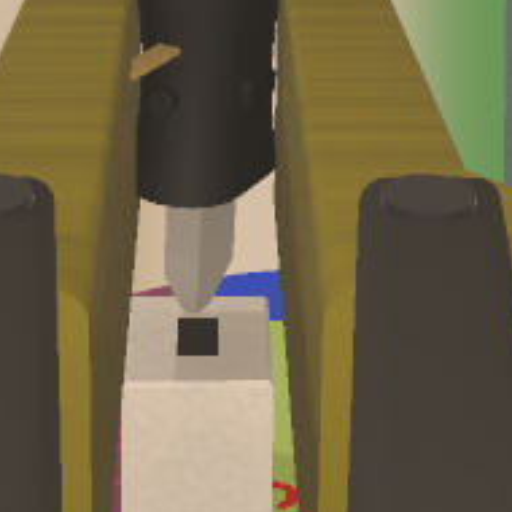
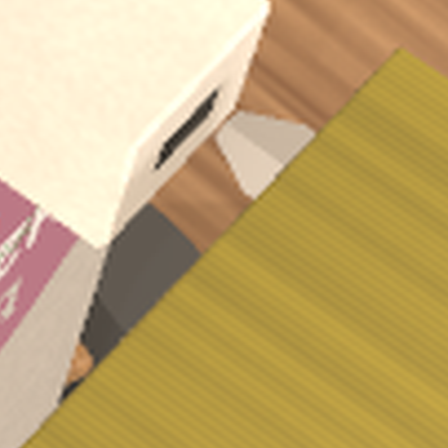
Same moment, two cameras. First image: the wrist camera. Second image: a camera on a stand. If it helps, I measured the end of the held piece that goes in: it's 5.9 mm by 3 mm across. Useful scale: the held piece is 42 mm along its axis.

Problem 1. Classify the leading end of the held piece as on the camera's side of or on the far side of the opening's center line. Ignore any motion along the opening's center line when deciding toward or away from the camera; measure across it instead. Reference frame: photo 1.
far side
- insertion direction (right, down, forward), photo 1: [-0.02, 0.96, 0.27]

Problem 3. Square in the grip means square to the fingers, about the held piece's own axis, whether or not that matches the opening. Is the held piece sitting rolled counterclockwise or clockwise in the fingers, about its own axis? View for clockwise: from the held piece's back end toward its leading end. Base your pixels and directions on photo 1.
clockwise
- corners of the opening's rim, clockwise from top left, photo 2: x=221, y=82, x=211, y=112, x=153, y=173, x=163, y=144

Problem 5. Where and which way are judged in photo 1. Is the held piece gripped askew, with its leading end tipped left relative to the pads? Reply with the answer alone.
yes

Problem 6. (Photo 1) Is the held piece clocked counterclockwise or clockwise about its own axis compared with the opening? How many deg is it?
clockwise, 28°

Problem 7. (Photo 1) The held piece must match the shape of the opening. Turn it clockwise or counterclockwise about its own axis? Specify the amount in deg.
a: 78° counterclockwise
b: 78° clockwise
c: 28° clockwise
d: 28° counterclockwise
d
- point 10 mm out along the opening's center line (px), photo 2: x=322, y=222
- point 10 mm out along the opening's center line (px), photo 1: x=198, y=219
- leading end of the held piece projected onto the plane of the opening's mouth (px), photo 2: x=205, y=108

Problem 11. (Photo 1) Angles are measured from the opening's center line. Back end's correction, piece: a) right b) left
b
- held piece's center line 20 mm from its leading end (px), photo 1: x=207, y=69
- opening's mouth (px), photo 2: x=187, y=128
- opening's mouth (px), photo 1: x=198, y=336
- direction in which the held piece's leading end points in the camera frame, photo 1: [-0.05, 0.96, 0.27]
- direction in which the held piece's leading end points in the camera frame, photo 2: [-0.75, -0.58, 0.30]
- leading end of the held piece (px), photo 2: x=227, y=124

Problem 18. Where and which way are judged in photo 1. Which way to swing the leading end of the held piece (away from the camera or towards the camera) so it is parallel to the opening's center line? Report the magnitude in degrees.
0°
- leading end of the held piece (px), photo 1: x=197, y=306
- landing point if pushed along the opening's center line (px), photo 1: x=196, y=325

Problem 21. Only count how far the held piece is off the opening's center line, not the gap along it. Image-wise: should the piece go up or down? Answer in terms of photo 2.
Down

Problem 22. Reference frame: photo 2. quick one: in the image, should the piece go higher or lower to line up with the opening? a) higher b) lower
b
